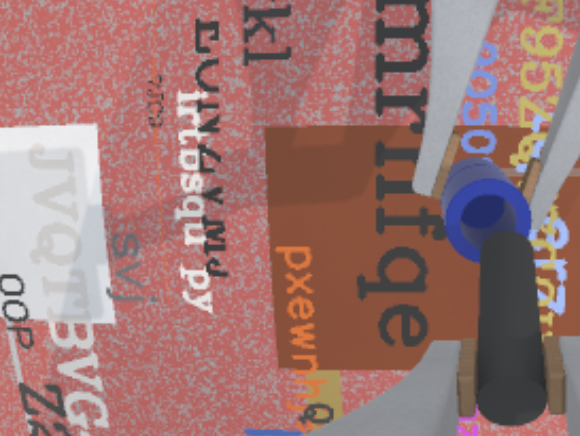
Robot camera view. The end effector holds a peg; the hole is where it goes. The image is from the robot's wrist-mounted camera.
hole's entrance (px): (488, 222)
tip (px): (507, 253)
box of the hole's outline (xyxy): [460, 194, 516, 249]
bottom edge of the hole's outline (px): (488, 249)
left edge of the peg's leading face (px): (480, 253)
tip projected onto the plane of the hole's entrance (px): (502, 244)
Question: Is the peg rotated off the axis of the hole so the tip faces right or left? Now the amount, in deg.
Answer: 6 degrees right
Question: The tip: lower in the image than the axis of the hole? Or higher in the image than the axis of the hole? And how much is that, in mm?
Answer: 4 mm lower
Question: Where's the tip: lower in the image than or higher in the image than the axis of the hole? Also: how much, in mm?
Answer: 4 mm lower
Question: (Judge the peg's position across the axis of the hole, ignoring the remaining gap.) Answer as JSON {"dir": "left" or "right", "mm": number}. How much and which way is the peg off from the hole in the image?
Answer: {"dir": "right", "mm": 3}
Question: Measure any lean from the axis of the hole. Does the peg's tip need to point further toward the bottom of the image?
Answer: Yes
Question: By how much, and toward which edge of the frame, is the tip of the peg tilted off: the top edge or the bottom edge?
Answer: 17° toward the top edge
